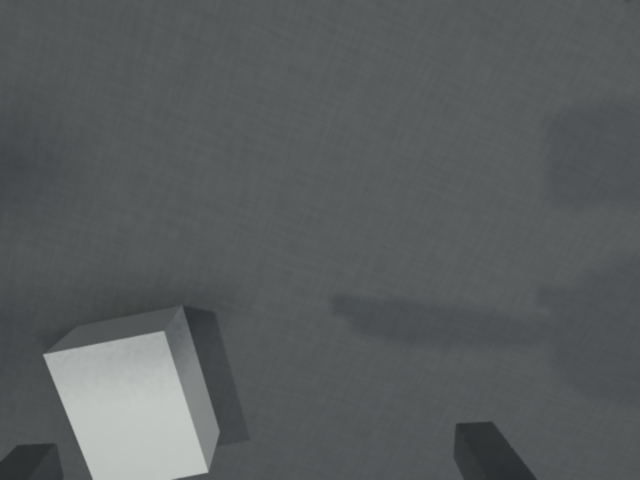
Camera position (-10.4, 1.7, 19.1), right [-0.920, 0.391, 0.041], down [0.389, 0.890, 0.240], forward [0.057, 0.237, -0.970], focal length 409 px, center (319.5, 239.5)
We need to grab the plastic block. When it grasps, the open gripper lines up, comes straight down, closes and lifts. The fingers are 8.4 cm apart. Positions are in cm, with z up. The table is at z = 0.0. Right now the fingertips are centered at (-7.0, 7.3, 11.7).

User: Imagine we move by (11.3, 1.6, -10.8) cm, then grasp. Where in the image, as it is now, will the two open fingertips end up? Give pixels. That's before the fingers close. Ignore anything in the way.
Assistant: (1, 399) and (173, 391)

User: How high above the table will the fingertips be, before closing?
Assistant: 0.8 cm

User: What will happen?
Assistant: A finger hits the plastic block on the way in.
